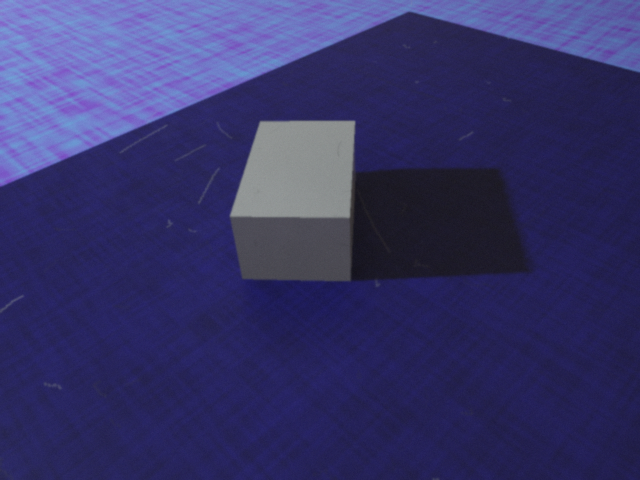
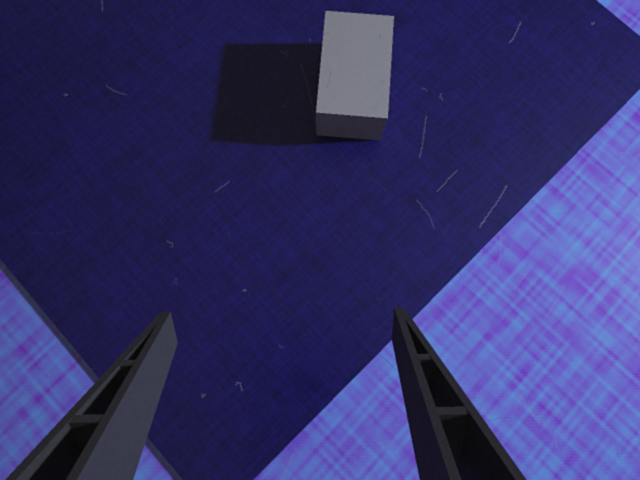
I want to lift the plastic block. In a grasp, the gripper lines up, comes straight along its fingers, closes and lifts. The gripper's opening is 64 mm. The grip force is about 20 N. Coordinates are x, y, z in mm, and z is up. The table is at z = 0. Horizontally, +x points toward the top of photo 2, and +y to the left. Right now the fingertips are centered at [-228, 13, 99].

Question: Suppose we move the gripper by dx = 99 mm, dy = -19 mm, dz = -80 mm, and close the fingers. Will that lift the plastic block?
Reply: No.
